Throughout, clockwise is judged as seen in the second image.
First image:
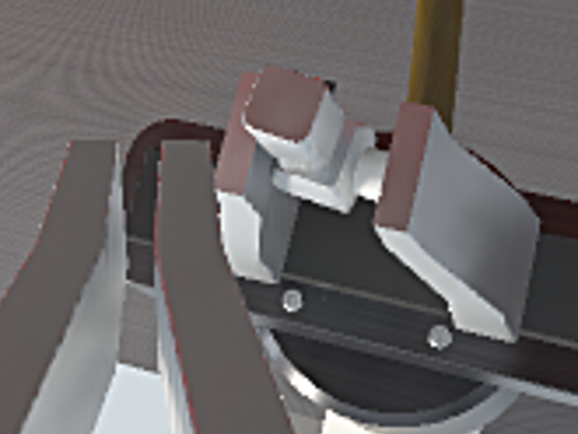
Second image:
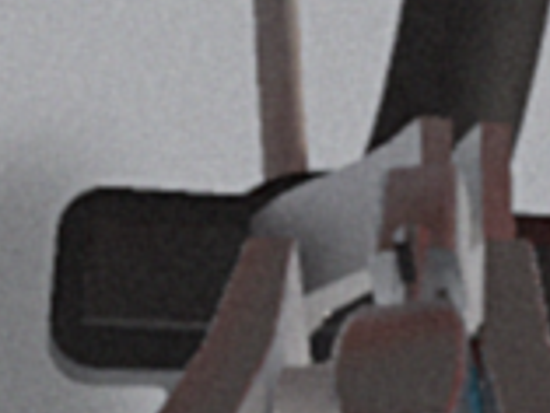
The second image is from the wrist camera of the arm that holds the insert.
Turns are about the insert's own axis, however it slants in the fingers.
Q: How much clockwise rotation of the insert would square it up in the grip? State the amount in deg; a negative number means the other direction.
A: 6.9
